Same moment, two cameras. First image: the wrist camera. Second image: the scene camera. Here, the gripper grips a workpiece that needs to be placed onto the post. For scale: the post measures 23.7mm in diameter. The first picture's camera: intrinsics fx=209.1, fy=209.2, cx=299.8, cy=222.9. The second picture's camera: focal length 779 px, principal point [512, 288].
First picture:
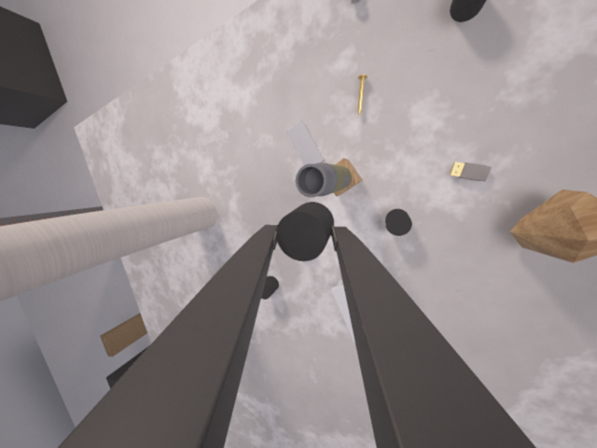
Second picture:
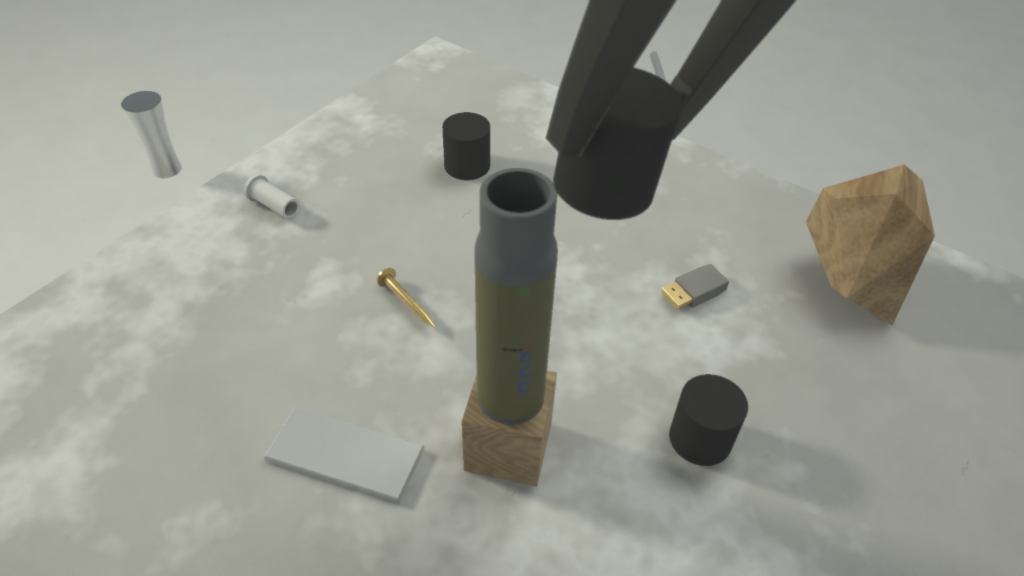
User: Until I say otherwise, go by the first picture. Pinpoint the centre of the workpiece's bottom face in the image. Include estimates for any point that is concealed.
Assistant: [313, 222]

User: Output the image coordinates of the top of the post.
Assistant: [310, 180]

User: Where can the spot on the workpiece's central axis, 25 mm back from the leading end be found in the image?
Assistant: [302, 234]

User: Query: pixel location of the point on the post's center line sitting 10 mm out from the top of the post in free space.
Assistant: [305, 181]

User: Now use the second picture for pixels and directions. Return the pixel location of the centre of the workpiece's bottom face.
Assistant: [603, 186]

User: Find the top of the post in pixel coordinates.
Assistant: [518, 191]

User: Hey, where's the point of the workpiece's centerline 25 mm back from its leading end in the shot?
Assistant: [623, 109]

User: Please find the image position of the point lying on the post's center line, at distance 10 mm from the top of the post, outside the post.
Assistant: [519, 165]

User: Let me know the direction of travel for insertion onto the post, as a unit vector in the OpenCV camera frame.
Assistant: [-0.02, 0.68, 0.74]

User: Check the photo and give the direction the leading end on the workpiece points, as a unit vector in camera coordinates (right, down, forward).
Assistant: [-0.11, 0.68, 0.72]

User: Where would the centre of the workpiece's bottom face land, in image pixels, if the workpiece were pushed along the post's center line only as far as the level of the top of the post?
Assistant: [597, 226]

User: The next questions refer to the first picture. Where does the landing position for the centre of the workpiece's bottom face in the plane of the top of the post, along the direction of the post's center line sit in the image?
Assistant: [319, 218]

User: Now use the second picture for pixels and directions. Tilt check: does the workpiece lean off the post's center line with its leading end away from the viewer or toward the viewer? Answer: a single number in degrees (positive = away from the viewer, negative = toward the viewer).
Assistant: -1

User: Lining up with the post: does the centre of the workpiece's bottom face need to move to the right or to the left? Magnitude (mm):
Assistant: Left, 24.3 mm

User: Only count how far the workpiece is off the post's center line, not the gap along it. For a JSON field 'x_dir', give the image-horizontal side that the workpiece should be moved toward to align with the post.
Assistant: left

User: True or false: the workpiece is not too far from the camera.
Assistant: True
